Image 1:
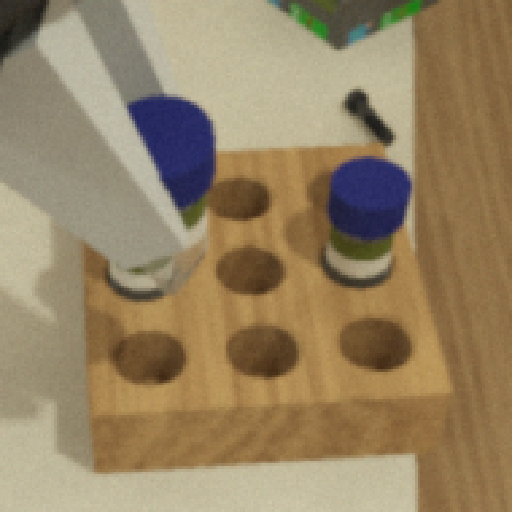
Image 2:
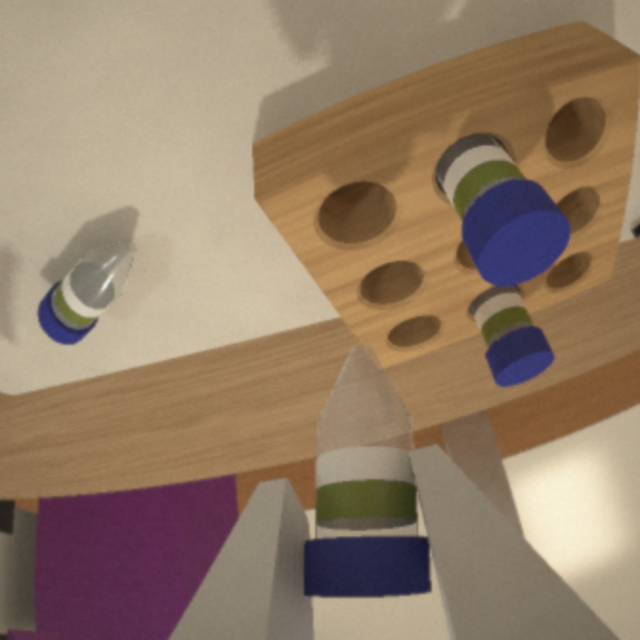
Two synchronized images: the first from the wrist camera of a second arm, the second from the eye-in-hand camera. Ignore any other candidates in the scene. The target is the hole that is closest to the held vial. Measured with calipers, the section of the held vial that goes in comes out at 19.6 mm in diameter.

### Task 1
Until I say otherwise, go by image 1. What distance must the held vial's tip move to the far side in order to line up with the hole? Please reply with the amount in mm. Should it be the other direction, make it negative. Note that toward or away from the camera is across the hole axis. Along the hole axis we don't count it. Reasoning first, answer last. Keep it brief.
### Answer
Image 1: tip at [171, 287], hole at [149, 354]
Image 2: tip at [362, 350], hole at [359, 217]
Let g be the gap along the axis, d the offset away from image 1's camera, and s the offset to the right in image 1
s ≈ 6.6 mm
In image 1 it looks 17.1 mm out along the axis: 0.68 g + 0.74 d - 0.01 s = 17.1
In image 2 it looks -8.3 mm across the axis (right is positive): 1.0 d + 0.06 s = -8.3
Solving: g = 34.7 mm, d = -8.7 mm
Answer: +8.7
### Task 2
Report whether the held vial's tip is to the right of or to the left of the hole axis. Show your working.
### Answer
Tip at [171, 287], hole at [149, 354]
Gap along the axis ≈ 34.9 mm
Pushed straight in, it lands at [172, 376]
Its miss has a component of 22.5 px right
Scale that way ≈ 3.42 px/mm
Offset = 22.5 / 3.42 = 6.6 mm
Answer: Right
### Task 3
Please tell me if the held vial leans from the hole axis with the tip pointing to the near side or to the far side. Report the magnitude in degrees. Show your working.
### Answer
If it were straight, the held vial would be seen about 46° from end-on
It's seen about 37° from end-on
Its back end leans 46 - 37 = 9° to the near side, so its tip points to the far side
Answer: 9° to the far side
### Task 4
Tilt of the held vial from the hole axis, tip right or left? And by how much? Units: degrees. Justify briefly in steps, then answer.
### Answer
Tip at [171, 287]
50 mm back along its center line: [161, 147]
If it were straight, that would be at [170, 121]
The difference has a component of 9.9 px left
At about 4.53 px/mm, that's 9.9 / 4.53 = 2.2 mm
Its back end leans asin(2.2 / 50) = 3° that way, so its tip points right
Answer: 3° right
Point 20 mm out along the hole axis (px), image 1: [147, 305]
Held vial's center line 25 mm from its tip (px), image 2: [365, 456]
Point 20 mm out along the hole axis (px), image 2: [376, 272]
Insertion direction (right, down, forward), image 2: [-0.14, -0.78, 0.61]
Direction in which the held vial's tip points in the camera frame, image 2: [0.02, -0.79, 0.61]
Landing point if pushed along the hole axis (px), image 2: [336, 244]
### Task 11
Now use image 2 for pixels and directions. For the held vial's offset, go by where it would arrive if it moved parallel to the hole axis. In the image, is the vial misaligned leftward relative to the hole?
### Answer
Yes
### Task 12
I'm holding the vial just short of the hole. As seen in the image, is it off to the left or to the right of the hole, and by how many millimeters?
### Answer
To the left, 7.9 mm
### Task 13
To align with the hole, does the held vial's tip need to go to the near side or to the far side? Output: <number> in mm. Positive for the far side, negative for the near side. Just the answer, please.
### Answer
-7.5
